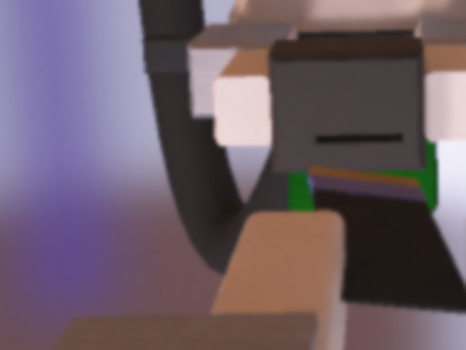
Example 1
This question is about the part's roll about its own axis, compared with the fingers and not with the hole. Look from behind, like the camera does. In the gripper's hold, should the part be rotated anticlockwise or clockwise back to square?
It should be rotated anticlockwise by 11 degrees.
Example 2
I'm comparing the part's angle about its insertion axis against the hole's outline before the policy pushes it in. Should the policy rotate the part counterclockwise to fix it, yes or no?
Yes.
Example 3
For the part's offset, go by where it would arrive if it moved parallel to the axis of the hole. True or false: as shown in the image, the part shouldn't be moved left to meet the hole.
False
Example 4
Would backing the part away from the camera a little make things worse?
No
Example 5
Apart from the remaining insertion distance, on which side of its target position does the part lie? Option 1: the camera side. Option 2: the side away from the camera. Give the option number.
1
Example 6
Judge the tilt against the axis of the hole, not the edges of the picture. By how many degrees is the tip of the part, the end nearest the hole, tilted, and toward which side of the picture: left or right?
7° to the left
